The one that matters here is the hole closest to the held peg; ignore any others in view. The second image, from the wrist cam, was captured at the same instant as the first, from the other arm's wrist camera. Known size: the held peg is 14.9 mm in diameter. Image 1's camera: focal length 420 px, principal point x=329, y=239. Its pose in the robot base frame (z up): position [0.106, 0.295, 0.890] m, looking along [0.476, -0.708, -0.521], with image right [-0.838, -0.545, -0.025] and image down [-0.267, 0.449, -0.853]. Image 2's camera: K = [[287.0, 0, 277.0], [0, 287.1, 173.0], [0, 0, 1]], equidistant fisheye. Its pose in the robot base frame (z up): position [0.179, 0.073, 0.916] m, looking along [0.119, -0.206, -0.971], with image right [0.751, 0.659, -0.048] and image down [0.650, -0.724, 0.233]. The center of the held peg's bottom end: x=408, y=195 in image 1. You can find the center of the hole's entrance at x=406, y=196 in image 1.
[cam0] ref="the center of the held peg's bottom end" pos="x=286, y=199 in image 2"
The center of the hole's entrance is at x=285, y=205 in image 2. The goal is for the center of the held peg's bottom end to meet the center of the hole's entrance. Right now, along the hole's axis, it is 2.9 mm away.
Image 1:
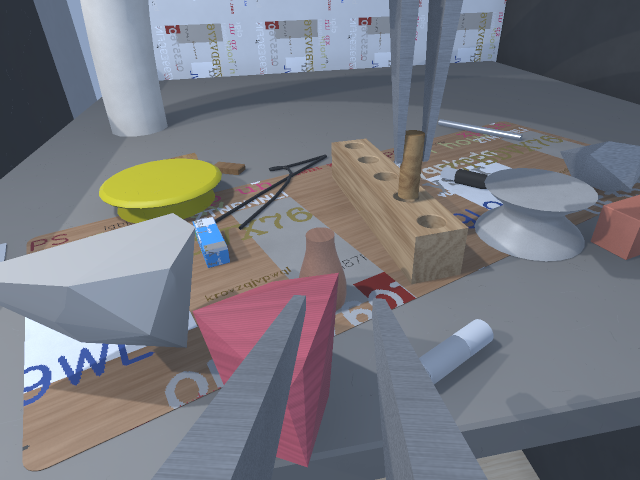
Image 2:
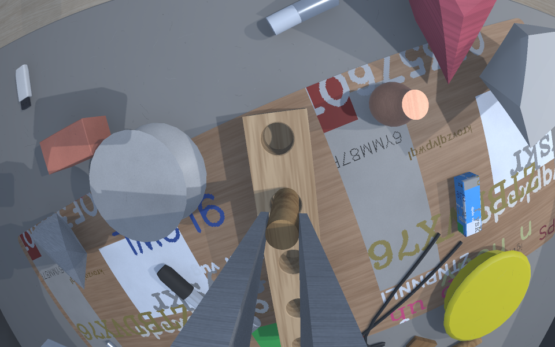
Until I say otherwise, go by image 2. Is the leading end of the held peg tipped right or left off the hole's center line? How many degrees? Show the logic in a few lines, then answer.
Leading end at x=286, y=199
30 mm back along its center line: x=283, y=220
If it were straight, that would be at x=285, y=219
The difference has a component of 1.3 px left
At about 2.03 px/mm, that's 1.3 / 2.03 = 0.6 mm
Its rear end leans asin(0.6 / 30) = 1° that way, so its leading end points right
Final answer: right, 1°
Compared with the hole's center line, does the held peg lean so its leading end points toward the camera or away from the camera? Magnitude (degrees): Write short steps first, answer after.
If it were straight, the held peg would be seen about 19° from end-on
It's seen about 20° from end-on
Its rear end leans 20 - 19 = 1° away from the camera, so its leading end points toward the camera
Final answer: toward, 1°
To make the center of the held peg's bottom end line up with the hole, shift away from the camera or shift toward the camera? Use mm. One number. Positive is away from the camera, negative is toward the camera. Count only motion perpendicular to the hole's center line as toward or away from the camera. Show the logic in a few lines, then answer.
Image 2: leading end at x=286, y=199, hole at x=285, y=205
Image 1: leading end at x=408, y=195, hole at x=406, y=196
Let g be the gap along the axis, d the offset away from image 2's camera, and s the offset to the right in image 2
s ≈ 0.1 mm
In image 2 it looks -3.4 mm out along the axis: 0.34 g + 0.94 d = -3.4
In image 1 it looks 0.7 mm out along the axis: 0.9 g + 0.41 d - 0.12 s = 0.7
Solving: g = 2.9 mm, d = -4.7 mm
Final answer: 4.7
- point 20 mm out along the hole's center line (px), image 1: x=408, y=171
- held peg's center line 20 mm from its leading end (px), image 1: x=410, y=169
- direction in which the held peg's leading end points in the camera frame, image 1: [0.01, 0.86, 0.50]
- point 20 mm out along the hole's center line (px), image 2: x=285, y=218
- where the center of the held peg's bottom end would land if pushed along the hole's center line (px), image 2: x=286, y=198
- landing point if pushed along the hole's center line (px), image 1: x=407, y=198
